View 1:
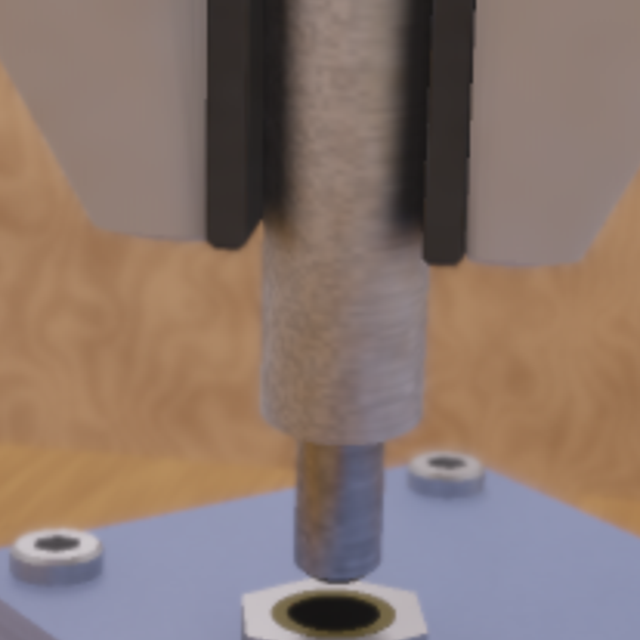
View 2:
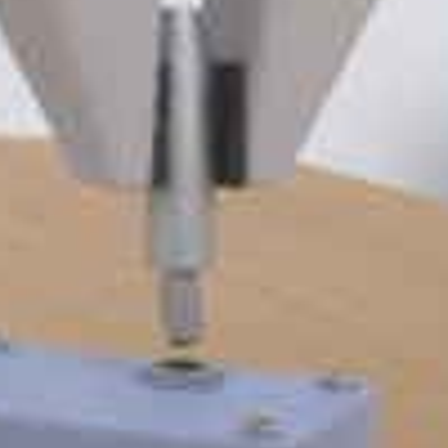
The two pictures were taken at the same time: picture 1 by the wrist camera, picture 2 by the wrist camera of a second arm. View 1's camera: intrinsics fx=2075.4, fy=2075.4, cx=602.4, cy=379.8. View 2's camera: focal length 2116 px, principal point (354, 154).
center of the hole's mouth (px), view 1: (333, 613)
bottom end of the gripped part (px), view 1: (337, 569)
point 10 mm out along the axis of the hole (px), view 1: (339, 464)
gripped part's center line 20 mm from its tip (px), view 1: (346, 272)
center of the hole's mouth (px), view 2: (181, 365)
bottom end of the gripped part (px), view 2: (182, 344)
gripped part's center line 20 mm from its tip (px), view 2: (179, 205)
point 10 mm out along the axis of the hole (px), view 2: (184, 296)
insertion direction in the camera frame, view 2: [-0.05, 0.99, 0.10]
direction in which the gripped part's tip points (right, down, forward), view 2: [0.02, 1.00, 0.00]
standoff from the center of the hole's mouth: 3.0 mm
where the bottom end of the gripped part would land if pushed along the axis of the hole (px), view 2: (181, 365)
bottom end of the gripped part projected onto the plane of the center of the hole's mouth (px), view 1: (335, 613)

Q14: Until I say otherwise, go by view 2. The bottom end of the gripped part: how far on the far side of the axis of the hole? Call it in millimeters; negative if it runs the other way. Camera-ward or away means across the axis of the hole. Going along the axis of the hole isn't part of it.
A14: -0.1

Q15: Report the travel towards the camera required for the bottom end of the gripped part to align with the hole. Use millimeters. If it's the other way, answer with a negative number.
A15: -0.1

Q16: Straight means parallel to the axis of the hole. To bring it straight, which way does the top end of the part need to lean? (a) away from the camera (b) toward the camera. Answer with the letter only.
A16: b

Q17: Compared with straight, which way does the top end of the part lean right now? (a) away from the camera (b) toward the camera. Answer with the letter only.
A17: a

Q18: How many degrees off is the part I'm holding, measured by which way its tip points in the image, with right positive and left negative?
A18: 3°

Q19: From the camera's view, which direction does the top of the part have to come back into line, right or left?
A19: Right
